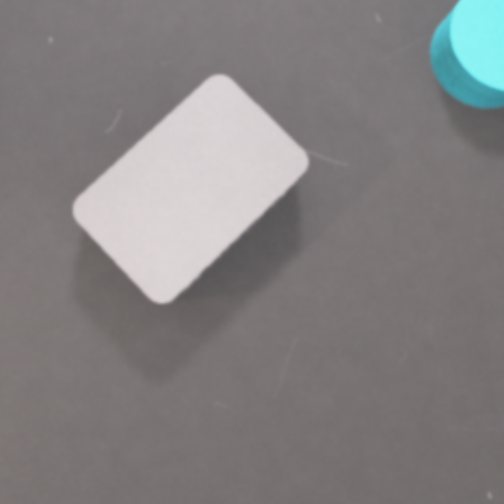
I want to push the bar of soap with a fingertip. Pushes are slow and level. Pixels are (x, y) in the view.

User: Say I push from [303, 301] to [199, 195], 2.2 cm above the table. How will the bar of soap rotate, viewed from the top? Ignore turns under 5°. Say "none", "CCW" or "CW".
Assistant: none
